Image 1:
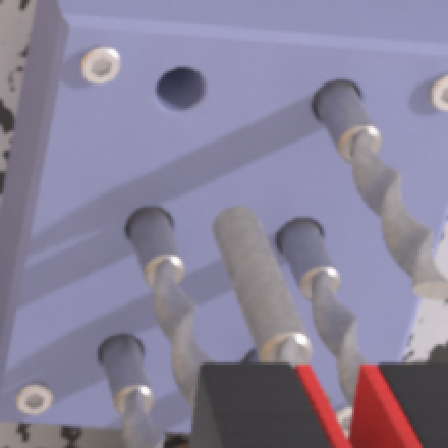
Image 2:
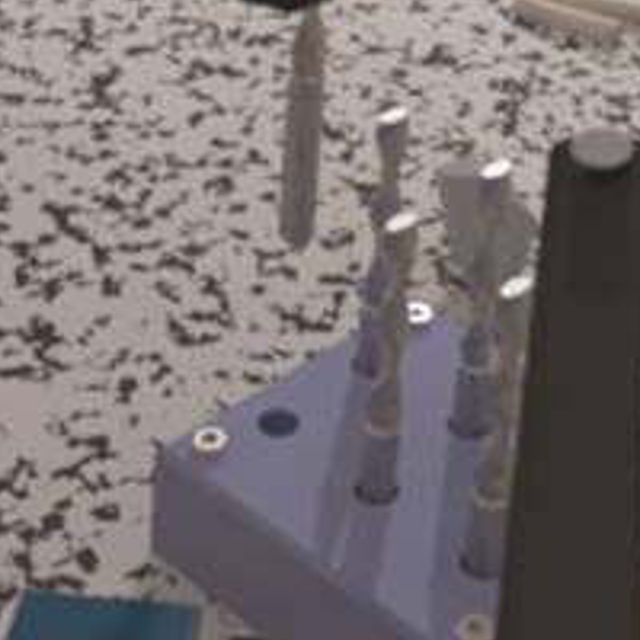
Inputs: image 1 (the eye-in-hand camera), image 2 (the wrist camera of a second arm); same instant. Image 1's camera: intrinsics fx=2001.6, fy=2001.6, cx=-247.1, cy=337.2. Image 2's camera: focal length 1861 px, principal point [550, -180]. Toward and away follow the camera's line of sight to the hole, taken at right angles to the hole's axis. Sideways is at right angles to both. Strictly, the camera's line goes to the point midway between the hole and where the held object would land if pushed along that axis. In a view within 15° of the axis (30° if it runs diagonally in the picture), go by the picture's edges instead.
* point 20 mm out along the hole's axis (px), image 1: [210, 168]
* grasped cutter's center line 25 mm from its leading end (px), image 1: [284, 350]
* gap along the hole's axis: 31.8 mm
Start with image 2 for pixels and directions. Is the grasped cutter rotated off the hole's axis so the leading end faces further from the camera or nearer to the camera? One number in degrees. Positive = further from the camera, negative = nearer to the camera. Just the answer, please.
0.0
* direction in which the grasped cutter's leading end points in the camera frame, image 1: [0.00, -0.55, 0.83]
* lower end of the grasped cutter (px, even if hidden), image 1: [234, 223]
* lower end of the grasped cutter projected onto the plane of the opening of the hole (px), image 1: [183, 93]
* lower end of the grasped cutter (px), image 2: [295, 236]
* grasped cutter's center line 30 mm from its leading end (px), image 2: [308, 45]
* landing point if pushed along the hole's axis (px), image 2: [282, 422]
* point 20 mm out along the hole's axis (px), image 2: [286, 307]
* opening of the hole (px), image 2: [278, 422]
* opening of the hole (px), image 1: [180, 90]
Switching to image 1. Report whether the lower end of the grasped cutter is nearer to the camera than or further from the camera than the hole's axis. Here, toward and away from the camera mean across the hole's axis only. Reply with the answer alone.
further
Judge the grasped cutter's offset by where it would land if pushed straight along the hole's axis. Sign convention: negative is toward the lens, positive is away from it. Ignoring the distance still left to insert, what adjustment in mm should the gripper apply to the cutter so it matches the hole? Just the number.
-0.6
